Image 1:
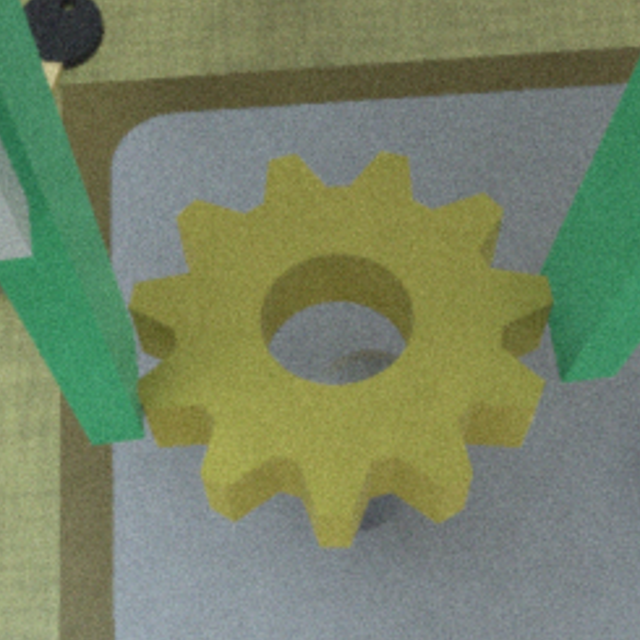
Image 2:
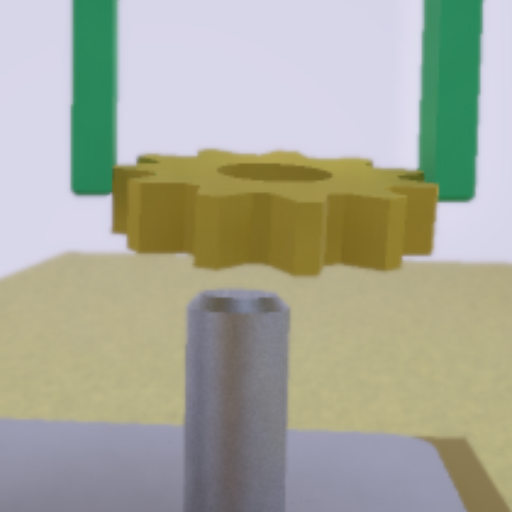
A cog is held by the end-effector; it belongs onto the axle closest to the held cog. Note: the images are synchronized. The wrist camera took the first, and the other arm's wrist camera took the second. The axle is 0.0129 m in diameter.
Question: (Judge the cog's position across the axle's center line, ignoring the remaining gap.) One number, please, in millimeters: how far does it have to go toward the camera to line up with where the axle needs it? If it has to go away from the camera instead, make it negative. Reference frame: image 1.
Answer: +0.8 mm
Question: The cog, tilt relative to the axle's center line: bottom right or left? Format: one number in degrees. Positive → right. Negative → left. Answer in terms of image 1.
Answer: 3
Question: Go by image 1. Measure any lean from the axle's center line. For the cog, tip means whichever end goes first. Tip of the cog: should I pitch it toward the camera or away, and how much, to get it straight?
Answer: Away, 7°
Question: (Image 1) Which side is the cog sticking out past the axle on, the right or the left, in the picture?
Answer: left
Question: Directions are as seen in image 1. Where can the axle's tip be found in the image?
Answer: (372, 400)
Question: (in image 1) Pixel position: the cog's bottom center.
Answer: (336, 362)
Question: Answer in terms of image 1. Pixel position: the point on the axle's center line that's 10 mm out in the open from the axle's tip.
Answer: (379, 364)
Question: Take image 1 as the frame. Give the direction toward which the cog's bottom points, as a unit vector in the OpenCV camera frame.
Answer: [0.09, 0.38, 0.92]
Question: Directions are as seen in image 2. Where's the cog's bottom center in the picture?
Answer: (270, 237)
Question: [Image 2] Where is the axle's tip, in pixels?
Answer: (238, 293)
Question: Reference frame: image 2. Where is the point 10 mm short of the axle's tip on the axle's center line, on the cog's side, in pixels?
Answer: (240, 213)
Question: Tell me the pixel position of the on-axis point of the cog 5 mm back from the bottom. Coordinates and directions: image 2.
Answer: (272, 197)
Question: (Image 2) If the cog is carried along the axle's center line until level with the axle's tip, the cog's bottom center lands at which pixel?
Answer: (269, 295)
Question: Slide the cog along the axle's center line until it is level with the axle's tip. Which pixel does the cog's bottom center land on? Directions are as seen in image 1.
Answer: (334, 388)
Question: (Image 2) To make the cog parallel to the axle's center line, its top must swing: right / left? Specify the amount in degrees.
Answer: left, 2°
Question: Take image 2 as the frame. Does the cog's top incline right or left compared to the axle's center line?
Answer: right
